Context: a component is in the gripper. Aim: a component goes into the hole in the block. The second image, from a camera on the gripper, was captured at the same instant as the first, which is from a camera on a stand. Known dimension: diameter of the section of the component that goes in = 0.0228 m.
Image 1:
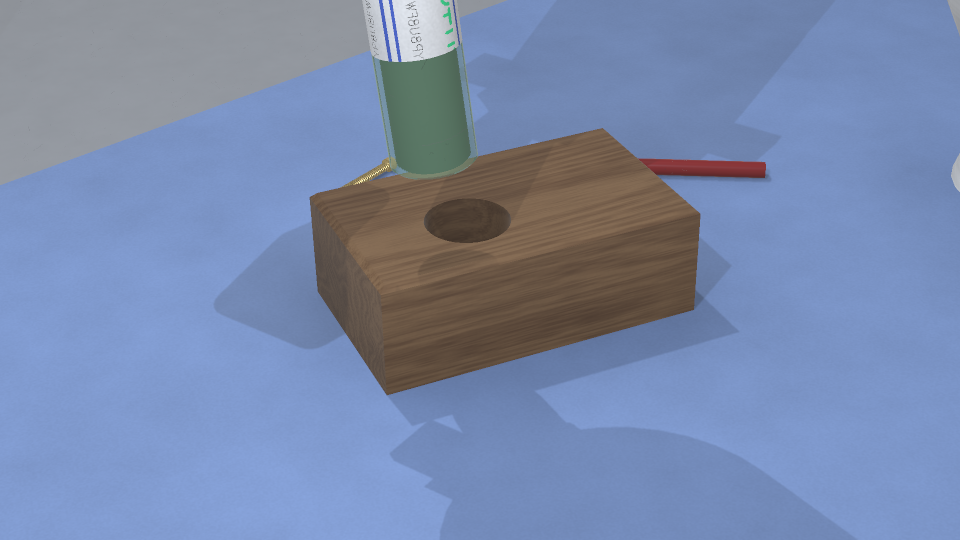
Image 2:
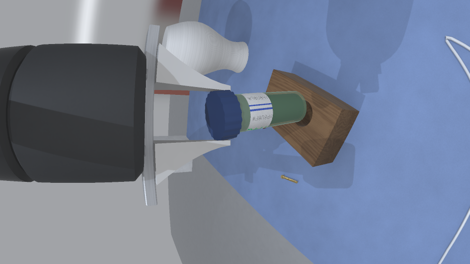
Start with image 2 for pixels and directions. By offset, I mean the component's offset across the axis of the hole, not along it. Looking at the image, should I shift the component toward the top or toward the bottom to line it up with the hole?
Shift it toward the bottom of the image.
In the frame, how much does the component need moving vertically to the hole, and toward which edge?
5.1 mm, toward the bottom edge
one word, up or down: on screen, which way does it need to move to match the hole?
down
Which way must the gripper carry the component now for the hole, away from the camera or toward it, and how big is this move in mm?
Away from the camera, 17.5 mm.
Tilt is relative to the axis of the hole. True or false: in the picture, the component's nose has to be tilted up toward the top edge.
False
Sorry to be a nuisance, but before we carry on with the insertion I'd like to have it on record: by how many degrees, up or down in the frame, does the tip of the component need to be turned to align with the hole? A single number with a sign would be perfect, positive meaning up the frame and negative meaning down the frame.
-8°
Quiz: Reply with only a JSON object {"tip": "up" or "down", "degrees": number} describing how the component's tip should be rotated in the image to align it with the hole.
{"tip": "down", "degrees": 8}
